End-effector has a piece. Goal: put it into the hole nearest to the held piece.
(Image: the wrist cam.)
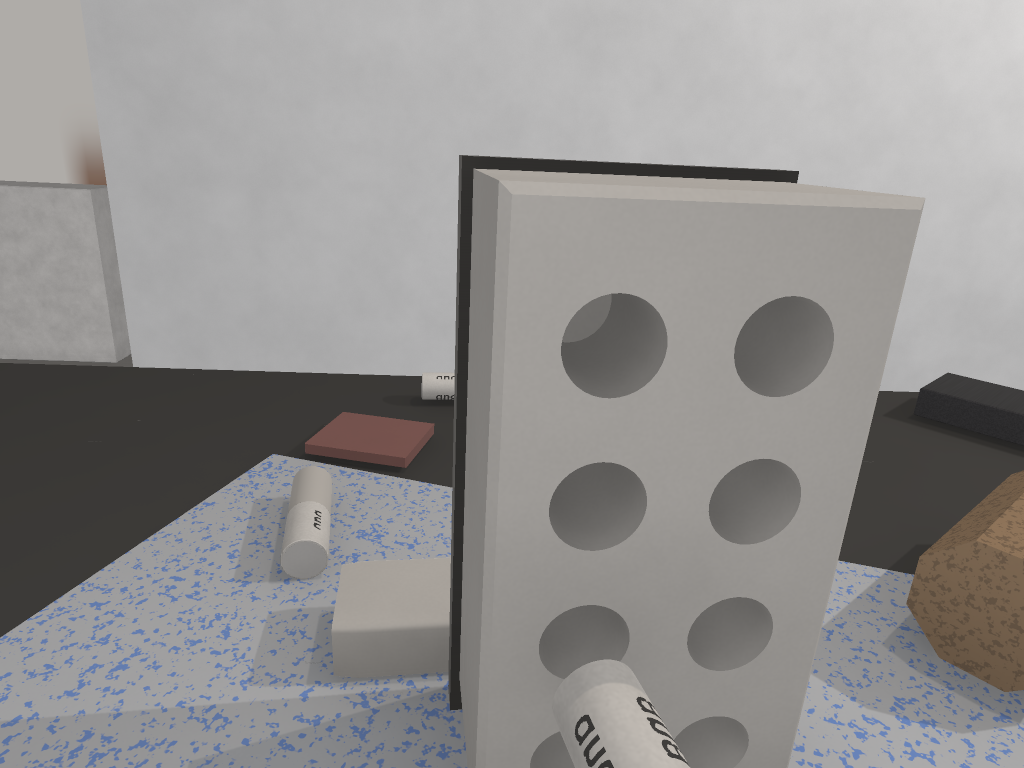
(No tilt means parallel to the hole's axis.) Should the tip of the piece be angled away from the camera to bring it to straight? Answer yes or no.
yes
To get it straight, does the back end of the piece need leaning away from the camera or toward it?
Toward the camera
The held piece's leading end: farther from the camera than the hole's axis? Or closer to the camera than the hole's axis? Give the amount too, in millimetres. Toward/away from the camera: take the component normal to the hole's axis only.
farther, 3.4 mm
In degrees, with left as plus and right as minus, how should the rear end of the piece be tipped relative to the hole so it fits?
+7°
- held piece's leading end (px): (593,694)
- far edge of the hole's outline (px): (595,677)
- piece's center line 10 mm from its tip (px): (620,747)
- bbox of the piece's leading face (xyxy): [551, 657, 635, 729]
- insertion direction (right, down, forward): [-0.14, -0.33, 0.93]
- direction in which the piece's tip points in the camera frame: [-0.27, -0.33, 0.90]
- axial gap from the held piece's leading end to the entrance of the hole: 7.3 mm
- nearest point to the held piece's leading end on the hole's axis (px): (595,676)
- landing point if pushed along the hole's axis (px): (582,661)
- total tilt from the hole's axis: 8°
